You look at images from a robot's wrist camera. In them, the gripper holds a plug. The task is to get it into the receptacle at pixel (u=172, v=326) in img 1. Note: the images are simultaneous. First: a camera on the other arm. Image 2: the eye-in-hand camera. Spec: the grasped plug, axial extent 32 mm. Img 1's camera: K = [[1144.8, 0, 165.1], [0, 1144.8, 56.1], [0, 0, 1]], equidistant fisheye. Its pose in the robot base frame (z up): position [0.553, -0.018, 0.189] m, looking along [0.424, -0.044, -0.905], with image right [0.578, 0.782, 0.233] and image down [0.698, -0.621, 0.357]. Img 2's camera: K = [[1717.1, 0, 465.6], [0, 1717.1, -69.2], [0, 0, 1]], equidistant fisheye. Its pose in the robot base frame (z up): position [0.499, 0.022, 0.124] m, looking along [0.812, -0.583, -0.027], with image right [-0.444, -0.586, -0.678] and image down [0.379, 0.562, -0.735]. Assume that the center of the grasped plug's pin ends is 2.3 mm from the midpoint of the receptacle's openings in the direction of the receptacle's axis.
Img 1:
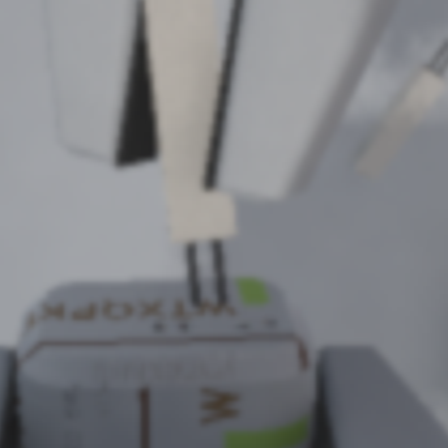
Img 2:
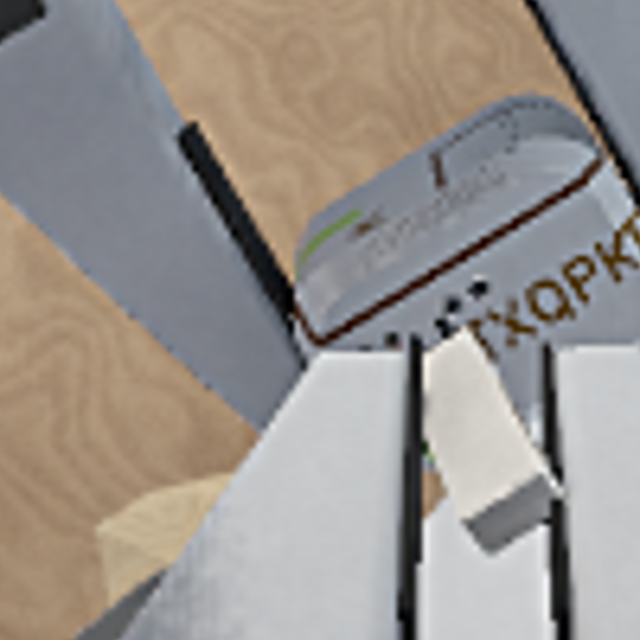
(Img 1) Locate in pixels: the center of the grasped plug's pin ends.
(209, 304)
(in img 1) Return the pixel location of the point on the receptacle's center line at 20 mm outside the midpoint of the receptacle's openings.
(171, 129)
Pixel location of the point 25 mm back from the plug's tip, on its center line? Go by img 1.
(183, 50)
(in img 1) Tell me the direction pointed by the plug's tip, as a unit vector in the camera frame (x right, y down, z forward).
[0.10, 0.98, 0.19]
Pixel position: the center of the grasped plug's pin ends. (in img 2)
(428, 331)
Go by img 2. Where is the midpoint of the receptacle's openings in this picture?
(465, 297)
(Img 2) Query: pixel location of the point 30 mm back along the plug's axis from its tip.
(510, 501)
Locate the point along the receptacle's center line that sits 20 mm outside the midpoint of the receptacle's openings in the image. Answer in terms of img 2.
(491, 402)
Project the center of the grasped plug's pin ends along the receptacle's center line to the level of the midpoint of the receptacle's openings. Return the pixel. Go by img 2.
(426, 320)
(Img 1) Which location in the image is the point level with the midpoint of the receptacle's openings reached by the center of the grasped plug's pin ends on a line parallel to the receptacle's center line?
(209, 325)
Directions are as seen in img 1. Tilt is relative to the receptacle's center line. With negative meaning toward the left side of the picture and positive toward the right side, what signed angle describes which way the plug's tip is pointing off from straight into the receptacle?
+6°
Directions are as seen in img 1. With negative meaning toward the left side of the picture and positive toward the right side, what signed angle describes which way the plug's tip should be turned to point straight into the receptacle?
-6°
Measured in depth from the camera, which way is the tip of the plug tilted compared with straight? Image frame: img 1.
Toward the camera
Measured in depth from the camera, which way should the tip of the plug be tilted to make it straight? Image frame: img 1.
Away from the camera
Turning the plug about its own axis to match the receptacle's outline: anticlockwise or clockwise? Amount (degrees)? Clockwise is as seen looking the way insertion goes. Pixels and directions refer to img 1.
Unclear from this view: somewhere between 8 degrees clockwise and 27 degrees anticlockwise. I'd look again from closer, or from another side.
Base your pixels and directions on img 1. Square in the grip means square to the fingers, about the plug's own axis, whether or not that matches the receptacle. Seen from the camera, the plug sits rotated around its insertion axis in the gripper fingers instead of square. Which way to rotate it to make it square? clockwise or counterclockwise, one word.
clockwise
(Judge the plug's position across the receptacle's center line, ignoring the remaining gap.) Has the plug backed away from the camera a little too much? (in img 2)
Yes
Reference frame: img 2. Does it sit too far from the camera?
Yes.
